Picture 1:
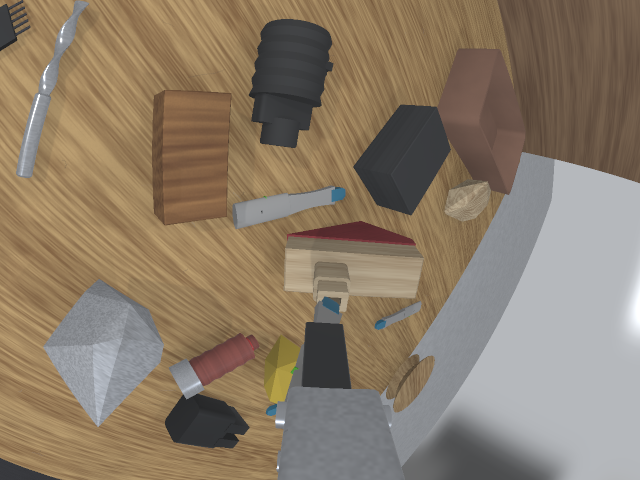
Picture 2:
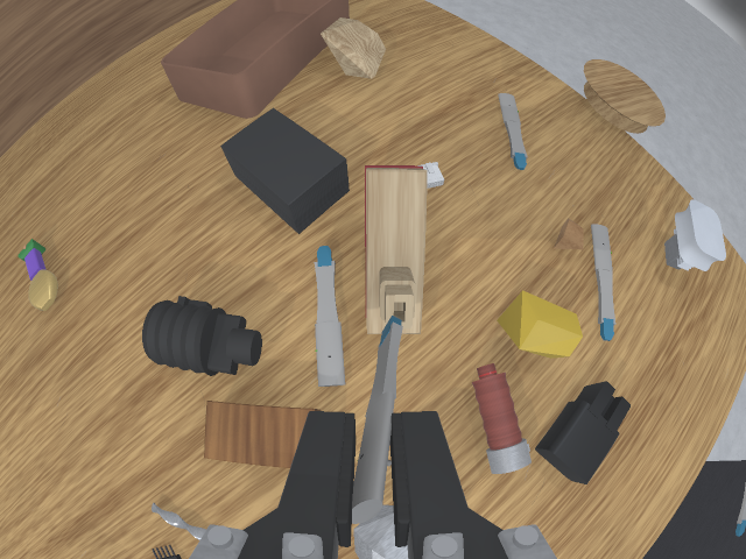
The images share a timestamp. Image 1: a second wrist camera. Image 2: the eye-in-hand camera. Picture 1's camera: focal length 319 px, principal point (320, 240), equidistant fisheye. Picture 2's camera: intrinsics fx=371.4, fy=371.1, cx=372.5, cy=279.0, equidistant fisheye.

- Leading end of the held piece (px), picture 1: (330, 301)
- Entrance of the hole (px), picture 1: (332, 301)
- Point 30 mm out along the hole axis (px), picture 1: (334, 337)
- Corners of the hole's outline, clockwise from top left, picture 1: (324, 296), (341, 297), (340, 306), (323, 305)
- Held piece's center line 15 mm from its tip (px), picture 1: (327, 314)
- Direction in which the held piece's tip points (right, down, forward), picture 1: [0.10, -0.21, 0.97]
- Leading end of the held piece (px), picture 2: (392, 321)
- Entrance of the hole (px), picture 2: (399, 312)
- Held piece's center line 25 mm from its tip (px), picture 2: (387, 360)
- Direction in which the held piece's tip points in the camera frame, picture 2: [0.12, -0.43, 0.90]
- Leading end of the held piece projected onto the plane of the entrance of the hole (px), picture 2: (391, 315)
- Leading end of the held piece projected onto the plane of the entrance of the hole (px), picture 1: (329, 295)

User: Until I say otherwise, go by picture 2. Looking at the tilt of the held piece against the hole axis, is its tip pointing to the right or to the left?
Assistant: Right

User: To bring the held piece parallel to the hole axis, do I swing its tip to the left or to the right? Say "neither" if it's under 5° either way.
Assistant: Left

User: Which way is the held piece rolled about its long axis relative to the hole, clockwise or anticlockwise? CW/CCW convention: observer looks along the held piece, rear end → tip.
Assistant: Clockwise

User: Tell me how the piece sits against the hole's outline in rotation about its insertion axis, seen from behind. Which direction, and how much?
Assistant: Clockwise, 25.8 degrees

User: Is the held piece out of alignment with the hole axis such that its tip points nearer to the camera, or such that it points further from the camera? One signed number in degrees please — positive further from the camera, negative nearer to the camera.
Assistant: -5.3

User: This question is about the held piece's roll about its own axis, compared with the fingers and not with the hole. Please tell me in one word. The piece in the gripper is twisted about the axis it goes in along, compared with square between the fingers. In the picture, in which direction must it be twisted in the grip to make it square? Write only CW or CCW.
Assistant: CCW

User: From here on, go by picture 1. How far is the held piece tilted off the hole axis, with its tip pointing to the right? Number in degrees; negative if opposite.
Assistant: 5.2
